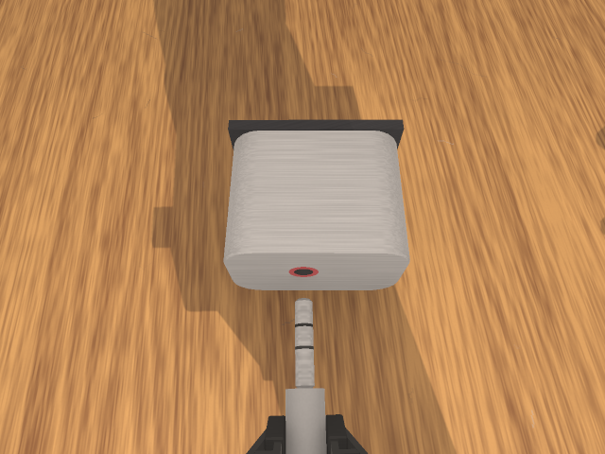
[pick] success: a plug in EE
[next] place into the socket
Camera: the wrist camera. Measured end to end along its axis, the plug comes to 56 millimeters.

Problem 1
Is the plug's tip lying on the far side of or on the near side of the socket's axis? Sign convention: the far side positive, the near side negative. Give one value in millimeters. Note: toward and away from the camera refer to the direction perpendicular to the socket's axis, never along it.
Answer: 0.0
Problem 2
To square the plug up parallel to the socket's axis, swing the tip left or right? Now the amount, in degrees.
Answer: Right, 1°
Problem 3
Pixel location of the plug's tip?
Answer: [303, 299]
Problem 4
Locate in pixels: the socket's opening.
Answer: [303, 272]
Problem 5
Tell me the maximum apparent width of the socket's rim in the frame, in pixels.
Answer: 19 px
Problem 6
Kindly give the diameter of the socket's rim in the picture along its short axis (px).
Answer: 6 px
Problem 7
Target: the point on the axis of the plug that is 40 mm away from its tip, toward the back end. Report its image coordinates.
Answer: [305, 422]
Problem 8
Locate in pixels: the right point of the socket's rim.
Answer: [313, 272]
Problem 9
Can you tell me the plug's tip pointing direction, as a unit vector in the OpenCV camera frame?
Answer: [-0.02, -0.91, 0.41]
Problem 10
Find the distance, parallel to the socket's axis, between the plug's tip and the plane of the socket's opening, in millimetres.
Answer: 10.4 mm
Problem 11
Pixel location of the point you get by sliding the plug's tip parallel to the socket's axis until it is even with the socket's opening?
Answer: [303, 272]
